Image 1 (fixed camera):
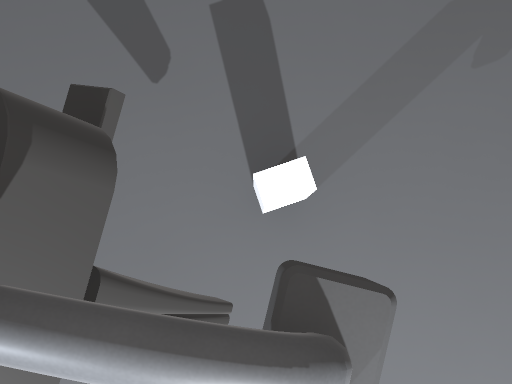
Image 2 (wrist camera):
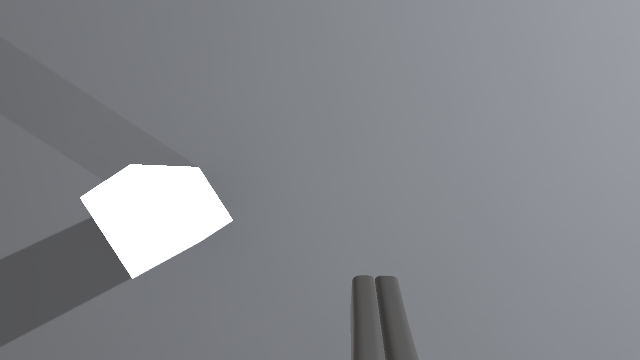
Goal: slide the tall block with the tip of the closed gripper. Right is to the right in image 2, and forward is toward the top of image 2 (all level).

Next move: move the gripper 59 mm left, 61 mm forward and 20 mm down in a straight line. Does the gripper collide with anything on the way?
No
